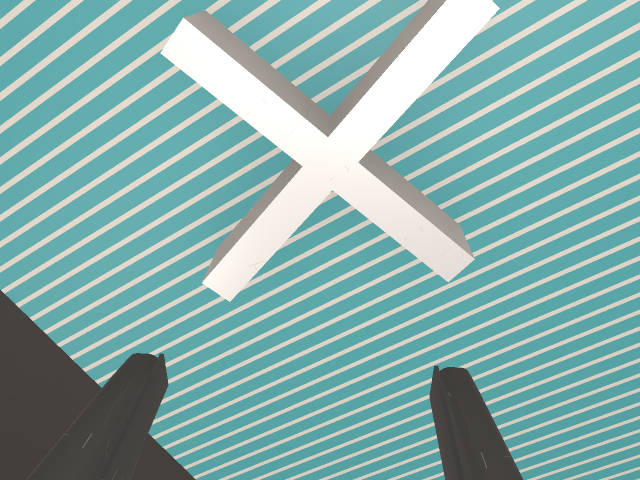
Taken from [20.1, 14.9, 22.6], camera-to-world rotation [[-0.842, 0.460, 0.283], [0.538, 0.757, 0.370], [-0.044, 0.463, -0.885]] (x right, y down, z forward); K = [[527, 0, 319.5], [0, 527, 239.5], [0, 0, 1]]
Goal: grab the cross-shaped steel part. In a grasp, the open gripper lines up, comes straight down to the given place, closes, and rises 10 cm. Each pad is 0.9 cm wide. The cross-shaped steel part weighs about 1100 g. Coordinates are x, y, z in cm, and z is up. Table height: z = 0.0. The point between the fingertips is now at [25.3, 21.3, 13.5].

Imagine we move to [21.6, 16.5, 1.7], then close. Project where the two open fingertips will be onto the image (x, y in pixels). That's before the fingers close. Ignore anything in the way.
[253, 29] and [415, 33]

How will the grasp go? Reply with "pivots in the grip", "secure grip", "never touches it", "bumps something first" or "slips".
bumps something first

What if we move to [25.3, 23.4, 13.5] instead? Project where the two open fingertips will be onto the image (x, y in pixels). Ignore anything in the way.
[221, 425] and [471, 438]

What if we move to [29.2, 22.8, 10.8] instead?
[127, 389] and [324, 399]

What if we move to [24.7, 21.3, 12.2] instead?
[200, 324] and [445, 335]

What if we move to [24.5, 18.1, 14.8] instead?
[60, 280] and [398, 293]

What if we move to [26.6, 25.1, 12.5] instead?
[229, 454] and [446, 465]
